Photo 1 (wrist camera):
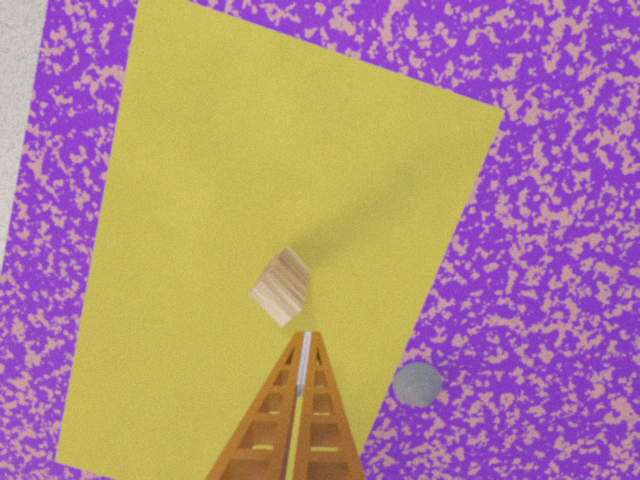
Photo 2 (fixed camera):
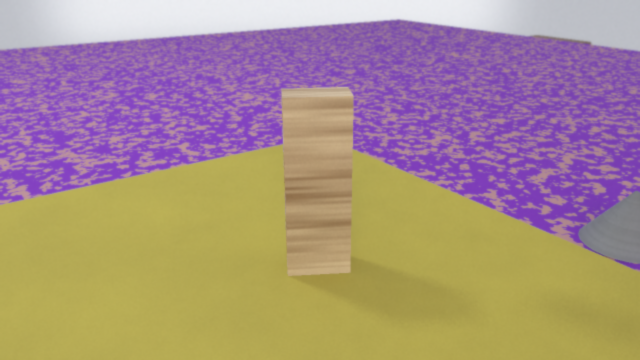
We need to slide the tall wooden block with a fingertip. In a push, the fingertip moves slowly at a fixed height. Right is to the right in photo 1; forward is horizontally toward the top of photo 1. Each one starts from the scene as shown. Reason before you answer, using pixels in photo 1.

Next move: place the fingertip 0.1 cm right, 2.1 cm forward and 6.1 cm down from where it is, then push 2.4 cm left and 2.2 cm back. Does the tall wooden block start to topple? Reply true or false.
Center of mass: (284, 279)
Path: (315, 258) to (278, 291)
The push is 6.2 cm up, and the edge of the base is 0.8 cm past the center of mass.
Tipping takes table friction over about 0.1, and most tables have more.
Answer: true

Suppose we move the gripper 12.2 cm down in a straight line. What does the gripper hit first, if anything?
Path of the gripper's tip: (308, 336) to (318, 264)
Height above the table: 12.3 cm to 0.1 cm
After 5.7 cm, a finger hits the tall wooden block at (298, 307).
Answer: The tall wooden block

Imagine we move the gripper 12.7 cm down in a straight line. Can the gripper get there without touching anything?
Path of the gripper's tip: (308, 336) to (318, 262)
Height above the table: 12.3 cm to -0.4 cm
After 5.7 cm, a finger hits the tall wooden block at (298, 307).
Answer: No
